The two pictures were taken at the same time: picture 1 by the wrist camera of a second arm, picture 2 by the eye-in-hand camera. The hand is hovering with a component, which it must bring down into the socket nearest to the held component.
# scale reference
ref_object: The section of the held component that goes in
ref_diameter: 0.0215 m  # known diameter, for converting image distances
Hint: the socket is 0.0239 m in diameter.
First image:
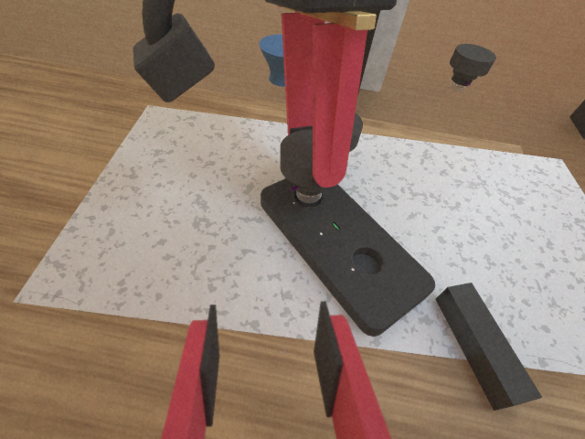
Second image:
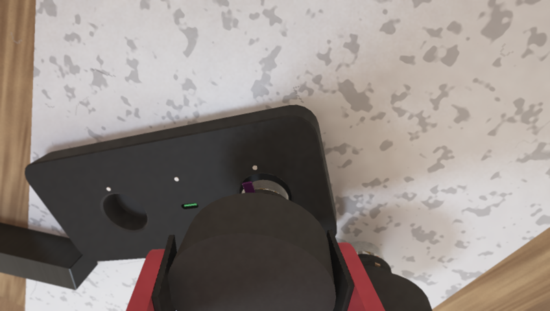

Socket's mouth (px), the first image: (308, 196)
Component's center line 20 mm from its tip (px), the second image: (260, 230)
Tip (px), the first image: (308, 195)
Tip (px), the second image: (264, 199)
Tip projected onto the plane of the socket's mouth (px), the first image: (308, 195)
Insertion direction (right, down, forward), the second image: [0.15, -0.48, 0.86]
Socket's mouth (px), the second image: (264, 197)
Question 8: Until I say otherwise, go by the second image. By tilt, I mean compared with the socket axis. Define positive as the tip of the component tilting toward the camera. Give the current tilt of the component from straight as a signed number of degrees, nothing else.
-3
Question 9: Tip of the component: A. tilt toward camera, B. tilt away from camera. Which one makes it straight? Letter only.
A
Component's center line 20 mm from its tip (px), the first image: (310, 177)
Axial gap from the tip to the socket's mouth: 1.1 mm
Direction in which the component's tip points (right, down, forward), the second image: [0.06, -0.46, 0.88]
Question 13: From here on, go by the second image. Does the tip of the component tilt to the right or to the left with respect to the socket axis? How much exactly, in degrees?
Left, 5°
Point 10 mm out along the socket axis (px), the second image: (260, 211)
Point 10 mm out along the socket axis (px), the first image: (309, 188)
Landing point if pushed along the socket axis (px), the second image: (265, 197)
